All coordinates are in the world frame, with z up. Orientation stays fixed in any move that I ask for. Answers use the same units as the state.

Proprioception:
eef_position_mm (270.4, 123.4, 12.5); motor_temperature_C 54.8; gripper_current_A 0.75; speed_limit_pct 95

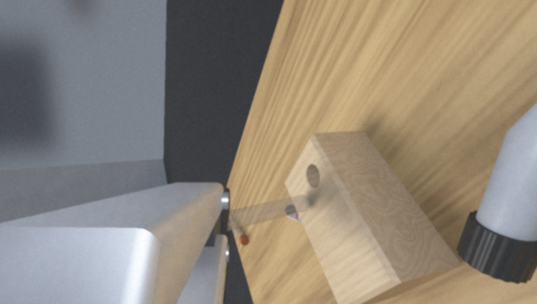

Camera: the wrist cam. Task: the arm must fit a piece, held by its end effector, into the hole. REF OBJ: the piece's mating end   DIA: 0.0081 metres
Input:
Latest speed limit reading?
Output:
95%
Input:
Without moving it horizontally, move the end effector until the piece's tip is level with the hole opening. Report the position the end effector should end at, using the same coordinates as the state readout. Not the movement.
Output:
(270.4, 123.4, 12.3)
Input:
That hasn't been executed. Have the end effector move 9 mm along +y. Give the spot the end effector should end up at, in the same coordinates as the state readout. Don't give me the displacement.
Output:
(270.4, 132.4, 12.5)
